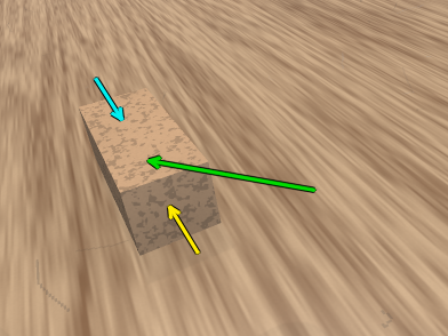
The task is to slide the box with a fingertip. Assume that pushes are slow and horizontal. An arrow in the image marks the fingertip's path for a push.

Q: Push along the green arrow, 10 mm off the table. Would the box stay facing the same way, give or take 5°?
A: No
